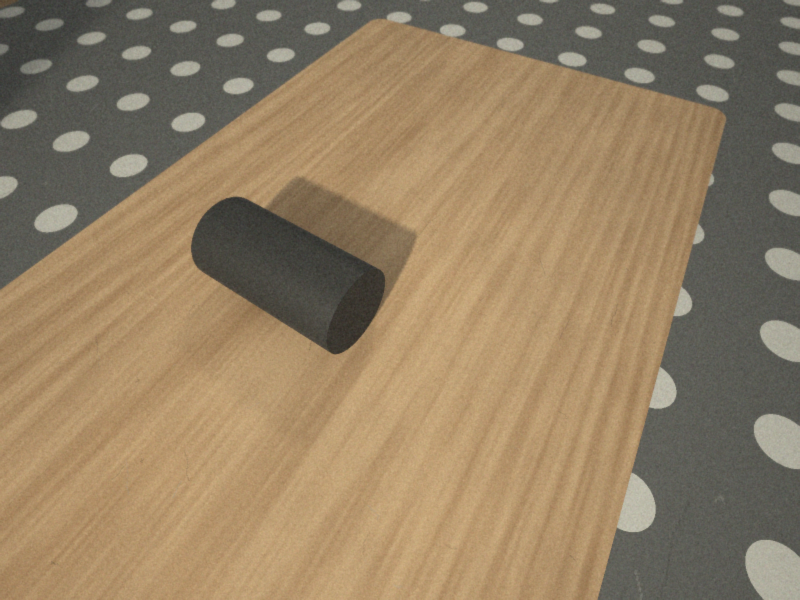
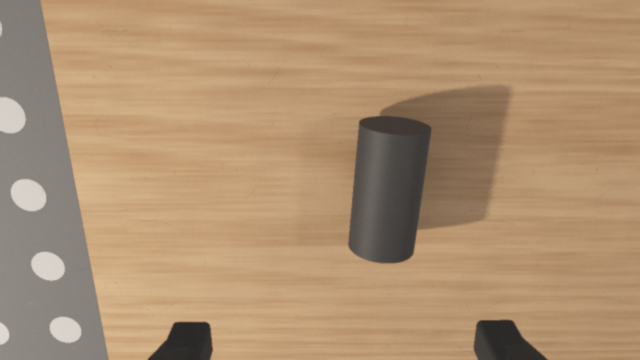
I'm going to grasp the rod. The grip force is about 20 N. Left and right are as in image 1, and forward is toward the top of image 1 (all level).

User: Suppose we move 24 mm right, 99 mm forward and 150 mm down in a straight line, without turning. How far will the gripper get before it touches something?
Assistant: All the way
